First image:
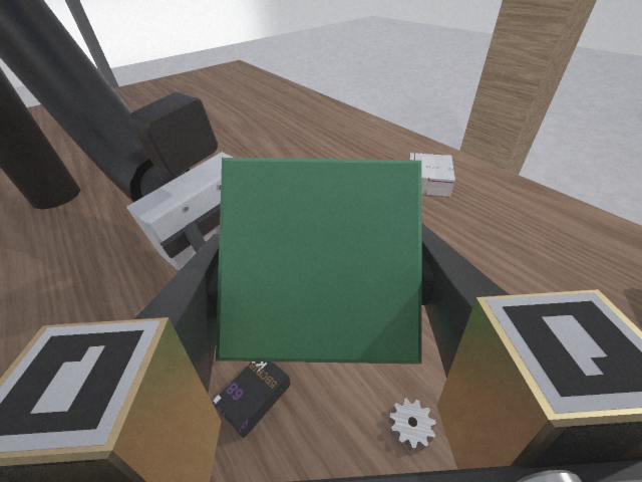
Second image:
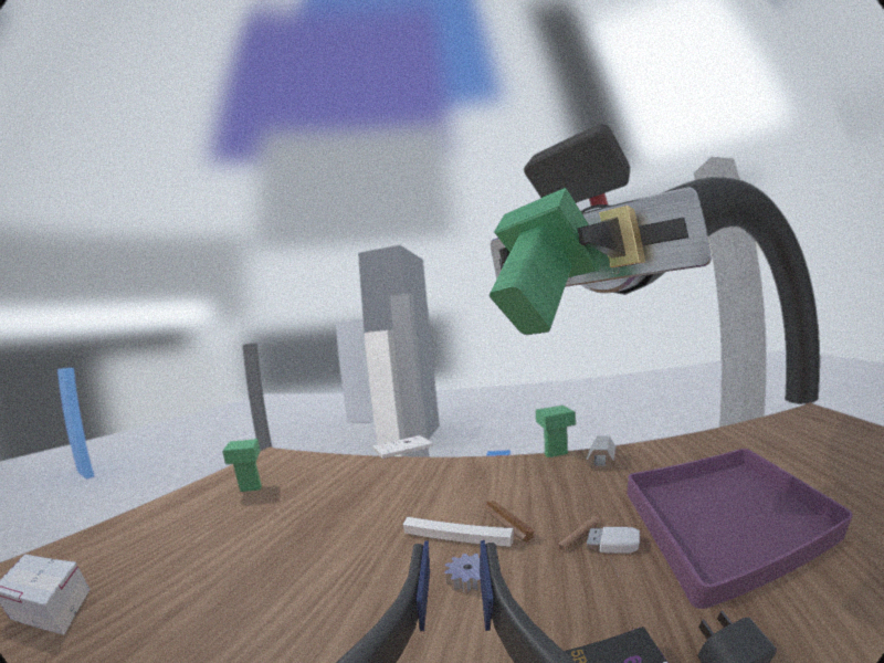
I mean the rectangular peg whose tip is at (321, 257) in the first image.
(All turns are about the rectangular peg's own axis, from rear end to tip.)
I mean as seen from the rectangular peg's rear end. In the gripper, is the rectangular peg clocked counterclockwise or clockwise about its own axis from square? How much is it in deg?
Clockwise, 4°
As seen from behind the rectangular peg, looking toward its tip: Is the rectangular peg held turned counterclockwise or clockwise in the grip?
Clockwise
